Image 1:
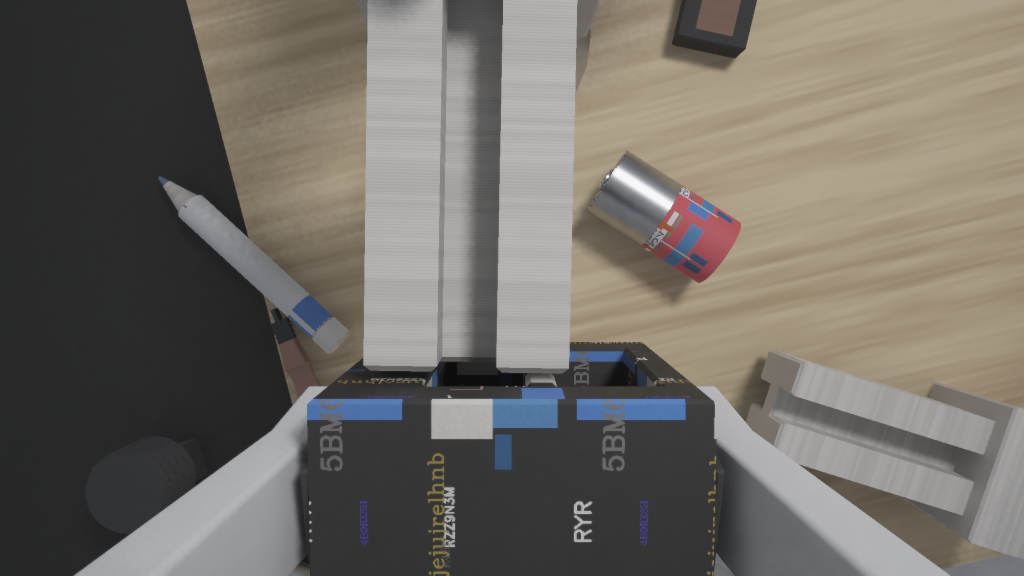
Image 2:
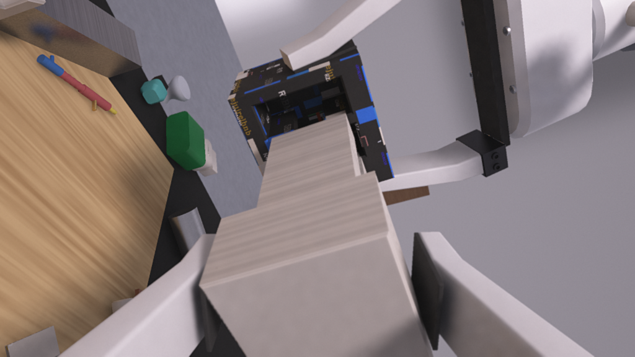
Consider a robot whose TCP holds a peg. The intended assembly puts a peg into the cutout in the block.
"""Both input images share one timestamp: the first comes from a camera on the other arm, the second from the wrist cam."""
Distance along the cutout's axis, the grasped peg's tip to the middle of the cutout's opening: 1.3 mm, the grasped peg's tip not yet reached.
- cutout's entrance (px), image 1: (537, 364)
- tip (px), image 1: (469, 358)
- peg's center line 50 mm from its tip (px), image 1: (473, 139)
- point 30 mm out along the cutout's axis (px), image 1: (538, 233)
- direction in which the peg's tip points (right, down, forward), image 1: [-0.02, 1.00, 0.04]
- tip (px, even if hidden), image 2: (321, 157)
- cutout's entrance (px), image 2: (311, 132)
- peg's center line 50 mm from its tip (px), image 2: (322, 208)
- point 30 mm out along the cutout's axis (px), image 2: (313, 158)
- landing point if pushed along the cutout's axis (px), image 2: (321, 156)
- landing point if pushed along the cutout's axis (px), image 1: (469, 364)
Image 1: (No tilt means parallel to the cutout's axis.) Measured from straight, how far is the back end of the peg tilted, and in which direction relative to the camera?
2°, away from the camera
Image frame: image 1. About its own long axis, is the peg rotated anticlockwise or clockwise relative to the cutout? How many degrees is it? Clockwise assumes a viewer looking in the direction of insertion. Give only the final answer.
anticlockwise, 2°
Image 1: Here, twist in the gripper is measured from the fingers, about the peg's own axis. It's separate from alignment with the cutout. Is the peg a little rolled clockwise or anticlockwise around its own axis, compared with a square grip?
anticlockwise
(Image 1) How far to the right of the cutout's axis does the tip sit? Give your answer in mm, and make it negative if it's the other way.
-15.6
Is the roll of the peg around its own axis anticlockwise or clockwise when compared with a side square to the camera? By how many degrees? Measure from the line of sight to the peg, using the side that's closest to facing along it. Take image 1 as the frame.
clockwise, 2°
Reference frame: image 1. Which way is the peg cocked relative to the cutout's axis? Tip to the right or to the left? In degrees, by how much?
left, 1°
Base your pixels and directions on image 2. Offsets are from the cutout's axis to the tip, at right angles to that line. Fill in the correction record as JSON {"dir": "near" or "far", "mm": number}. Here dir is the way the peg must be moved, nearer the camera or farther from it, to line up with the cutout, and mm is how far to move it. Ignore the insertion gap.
{"dir": "near", "mm": 15.0}
